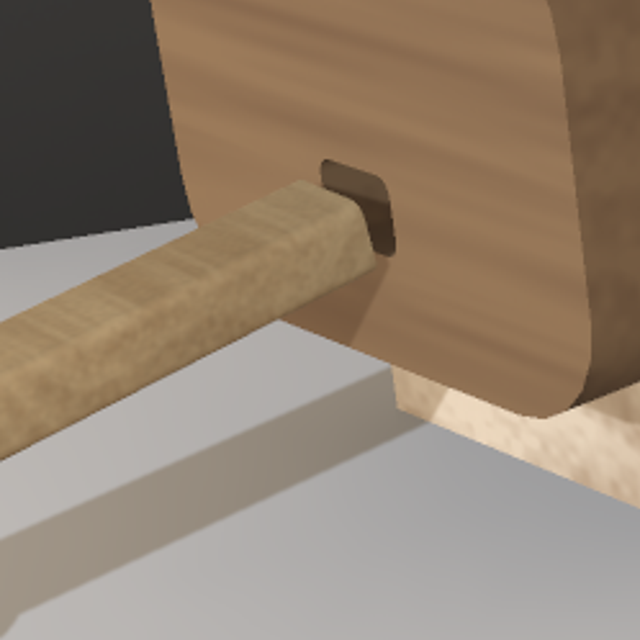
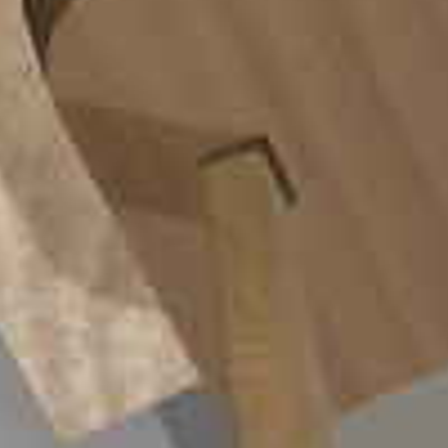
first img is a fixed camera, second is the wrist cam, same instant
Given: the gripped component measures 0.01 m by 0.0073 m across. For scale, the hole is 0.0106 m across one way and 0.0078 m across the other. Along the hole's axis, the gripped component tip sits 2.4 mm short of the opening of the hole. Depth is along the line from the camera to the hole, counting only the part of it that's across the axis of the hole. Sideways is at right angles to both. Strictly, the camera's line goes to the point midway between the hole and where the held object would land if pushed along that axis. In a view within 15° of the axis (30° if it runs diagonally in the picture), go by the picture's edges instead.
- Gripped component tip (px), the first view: x=336, y=225
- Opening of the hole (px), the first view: x=358, y=208
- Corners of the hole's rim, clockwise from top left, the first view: x=317, y=155, x=386, y=178, x=398, y=260, x=330, y=236
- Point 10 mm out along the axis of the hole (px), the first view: x=260, y=238
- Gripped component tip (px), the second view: x=245, y=194
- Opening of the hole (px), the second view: x=248, y=181
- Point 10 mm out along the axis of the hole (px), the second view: x=269, y=223
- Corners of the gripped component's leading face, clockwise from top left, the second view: x=196, y=168, x=260, y=146, x=293, y=220, x=230, y=241
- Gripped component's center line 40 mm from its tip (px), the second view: x=280, y=413
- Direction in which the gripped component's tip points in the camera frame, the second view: [0.13, -0.41, 0.90]
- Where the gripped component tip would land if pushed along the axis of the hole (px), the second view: x=240, y=185
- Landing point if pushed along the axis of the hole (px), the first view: x=359, y=218

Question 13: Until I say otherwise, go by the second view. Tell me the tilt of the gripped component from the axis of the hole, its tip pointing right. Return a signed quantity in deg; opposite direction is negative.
9

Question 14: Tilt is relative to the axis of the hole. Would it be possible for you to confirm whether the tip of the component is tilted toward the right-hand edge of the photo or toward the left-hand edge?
It is tilted toward the right-hand edge.

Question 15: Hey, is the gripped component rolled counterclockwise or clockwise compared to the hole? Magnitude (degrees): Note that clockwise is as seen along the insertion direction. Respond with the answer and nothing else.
Clockwise, 3°

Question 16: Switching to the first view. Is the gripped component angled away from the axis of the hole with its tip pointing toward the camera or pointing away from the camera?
Toward
